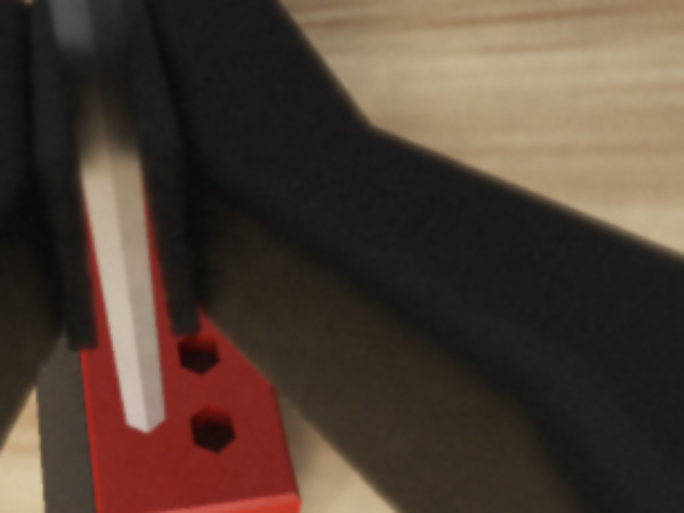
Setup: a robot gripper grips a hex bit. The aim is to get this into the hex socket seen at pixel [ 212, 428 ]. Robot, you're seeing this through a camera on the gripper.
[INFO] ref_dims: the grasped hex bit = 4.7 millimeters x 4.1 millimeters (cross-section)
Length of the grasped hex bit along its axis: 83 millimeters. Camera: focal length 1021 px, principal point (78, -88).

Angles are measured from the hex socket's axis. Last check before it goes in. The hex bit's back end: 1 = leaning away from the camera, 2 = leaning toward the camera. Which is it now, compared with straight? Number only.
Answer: 2
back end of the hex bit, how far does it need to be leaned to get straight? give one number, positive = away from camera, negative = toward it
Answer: +2°
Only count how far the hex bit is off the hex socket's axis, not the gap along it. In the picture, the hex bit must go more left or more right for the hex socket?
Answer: More right
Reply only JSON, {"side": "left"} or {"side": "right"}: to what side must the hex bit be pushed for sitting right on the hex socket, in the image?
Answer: {"side": "right"}
